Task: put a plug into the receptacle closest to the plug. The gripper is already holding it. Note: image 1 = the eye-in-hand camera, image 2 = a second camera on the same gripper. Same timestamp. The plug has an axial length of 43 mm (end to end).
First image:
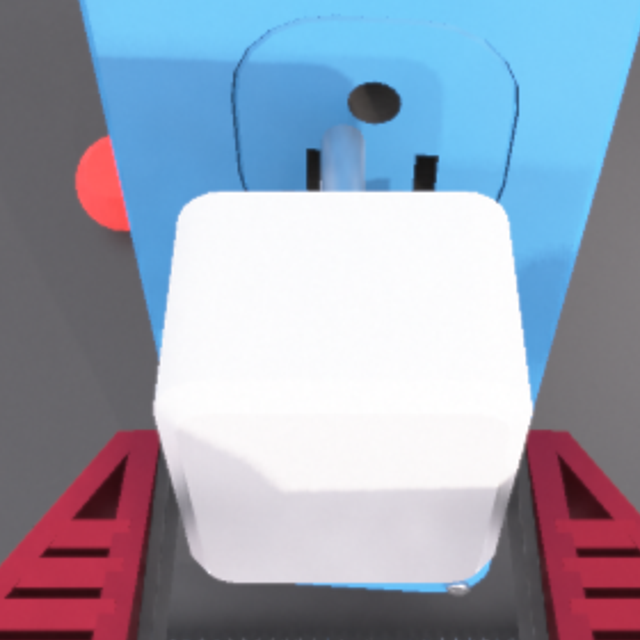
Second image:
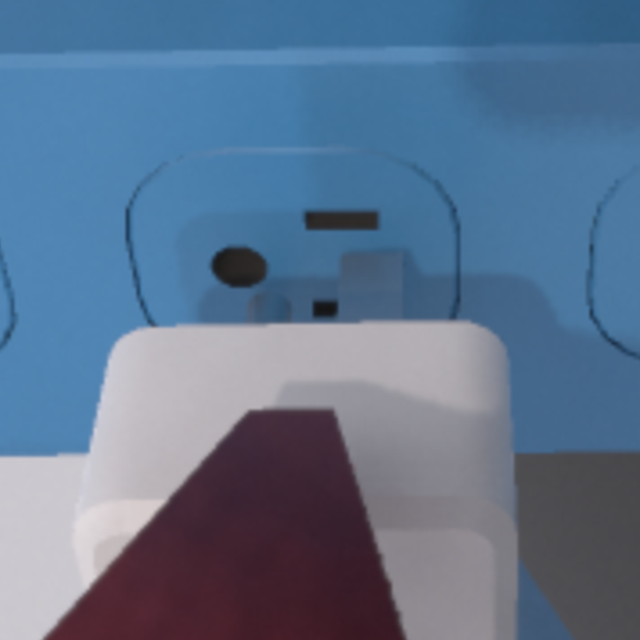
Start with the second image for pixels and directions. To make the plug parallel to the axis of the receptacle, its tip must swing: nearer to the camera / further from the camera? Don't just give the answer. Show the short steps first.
If it were straight, the plug would be seen about 45° from end-on
It's seen about 41° from end-on
Its tail end leans 45 - 41 = 4° nearer to the camera, so its tip points further from the camera
=> nearer
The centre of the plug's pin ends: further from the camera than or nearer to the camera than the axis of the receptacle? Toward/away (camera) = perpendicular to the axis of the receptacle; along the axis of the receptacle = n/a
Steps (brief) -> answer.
The second image: tip at [326, 304], receptacle at [295, 266]
The first image: tip at [342, 175], receptacle at [372, 143]
Let g be the gap along the axis, d the offset away from the second image's camera, and s the offset to the right in the second image
s ≈ 3.4 mm
In the second image it looks 3.7 mm out along the axis: 0.69 g + 0.72 d - 0.01 s = 3.7
In the first image it looks -3.2 mm across the axis (right is positive): -1.0 d - 0.1 s = -3.2
Solving: g = 2.4 mm, d = 2.9 mm
=> further
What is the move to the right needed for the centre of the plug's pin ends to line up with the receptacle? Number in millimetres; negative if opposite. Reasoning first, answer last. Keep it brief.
Tip at [326, 304], receptacle at [295, 266]
Gap along the axis ≈ 2.4 mm
Pushed straight in, it lands at [327, 288]
Its miss has a component of 33.0 px to the right
Scale that way ≈ 9.58 px/mm
Offset = 33.0 / 9.58 = 3.4 mm
=> -3.4
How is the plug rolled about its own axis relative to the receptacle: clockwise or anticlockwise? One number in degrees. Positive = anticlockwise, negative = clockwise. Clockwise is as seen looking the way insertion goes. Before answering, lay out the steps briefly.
Across its tip, its midline runs from [247, 306] to [404, 303]
Matched to the receptacle, that would run from [247, 305] to [404, 303]
So it's rolled about 1° anticlockwise
=> 1
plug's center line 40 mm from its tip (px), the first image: [342, 479]
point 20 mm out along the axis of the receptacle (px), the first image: [363, 275]
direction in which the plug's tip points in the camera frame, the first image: [0.00, -0.80, 0.60]
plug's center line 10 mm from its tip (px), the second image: [321, 370]
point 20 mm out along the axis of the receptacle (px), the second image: [283, 410]
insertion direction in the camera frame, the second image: [0.02, -0.71, 0.71]
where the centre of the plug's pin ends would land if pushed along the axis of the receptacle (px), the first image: [344, 161]
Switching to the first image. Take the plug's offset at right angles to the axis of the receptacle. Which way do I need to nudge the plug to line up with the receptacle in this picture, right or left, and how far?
Right, 3.1 mm
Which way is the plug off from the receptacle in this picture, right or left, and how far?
Left, 3.1 mm
